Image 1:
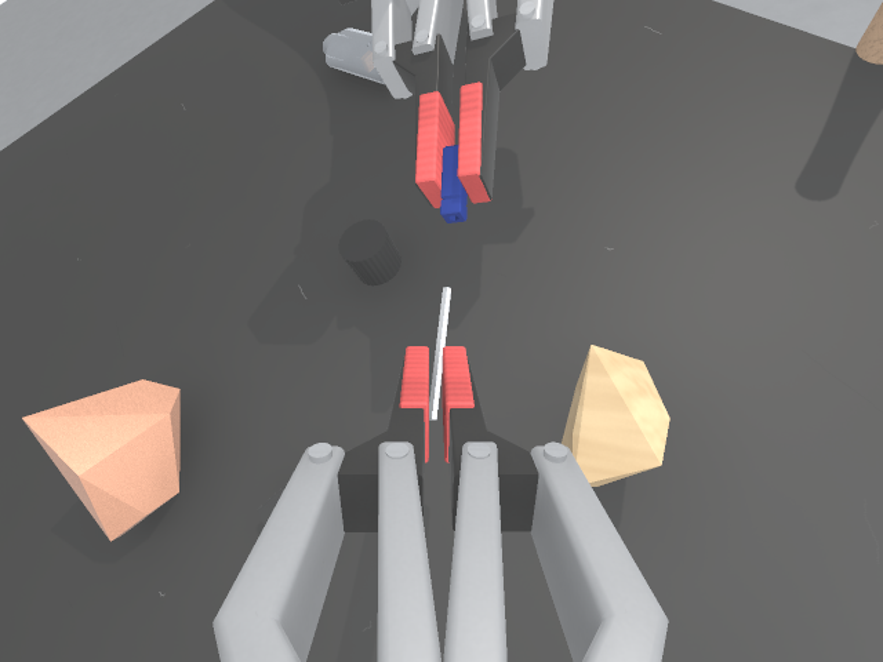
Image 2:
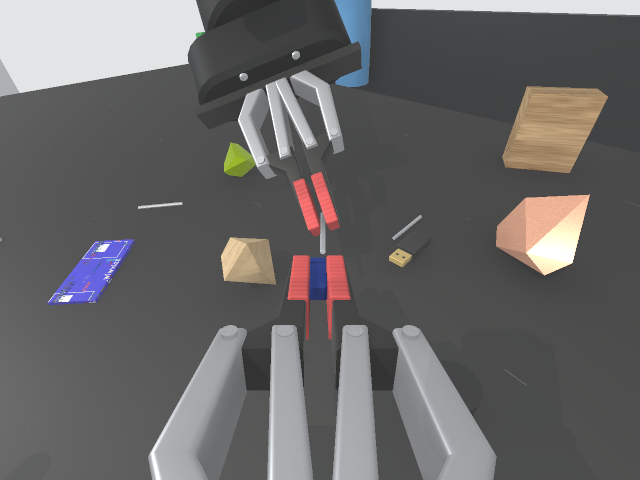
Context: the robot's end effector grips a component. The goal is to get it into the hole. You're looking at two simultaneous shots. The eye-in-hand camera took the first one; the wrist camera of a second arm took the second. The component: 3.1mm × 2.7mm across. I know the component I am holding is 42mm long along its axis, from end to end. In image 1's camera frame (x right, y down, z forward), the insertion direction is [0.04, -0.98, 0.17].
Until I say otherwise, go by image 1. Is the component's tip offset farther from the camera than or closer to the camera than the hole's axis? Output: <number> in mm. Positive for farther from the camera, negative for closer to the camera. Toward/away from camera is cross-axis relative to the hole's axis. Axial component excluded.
5
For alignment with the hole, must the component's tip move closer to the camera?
Yes
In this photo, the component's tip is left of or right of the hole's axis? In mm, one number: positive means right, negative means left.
-1
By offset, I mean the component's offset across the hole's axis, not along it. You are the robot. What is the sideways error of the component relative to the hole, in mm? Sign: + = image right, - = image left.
-1 mm
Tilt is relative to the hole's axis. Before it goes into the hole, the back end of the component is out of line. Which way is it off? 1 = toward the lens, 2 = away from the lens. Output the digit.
1
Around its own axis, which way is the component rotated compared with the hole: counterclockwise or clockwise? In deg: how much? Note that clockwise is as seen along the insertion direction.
Unclear from this view: probably between 40.0° clockwise and 1.0° clockwise. I'd look again from closer, or from another side.
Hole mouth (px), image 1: (453, 218)
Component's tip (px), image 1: (447, 288)
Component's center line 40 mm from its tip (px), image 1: (432, 412)
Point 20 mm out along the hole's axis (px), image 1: (451, 278)
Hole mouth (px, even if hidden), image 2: (318, 264)
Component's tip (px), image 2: (322, 252)
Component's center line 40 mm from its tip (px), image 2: (323, 215)
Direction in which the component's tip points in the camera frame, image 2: [-0.02, 0.56, -0.83]
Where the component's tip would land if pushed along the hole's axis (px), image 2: (323, 272)
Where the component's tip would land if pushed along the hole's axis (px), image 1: (449, 224)
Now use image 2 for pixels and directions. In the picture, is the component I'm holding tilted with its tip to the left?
Yes
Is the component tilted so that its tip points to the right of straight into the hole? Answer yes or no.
no
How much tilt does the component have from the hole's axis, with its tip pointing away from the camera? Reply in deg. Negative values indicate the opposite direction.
9.1
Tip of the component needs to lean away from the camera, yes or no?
No
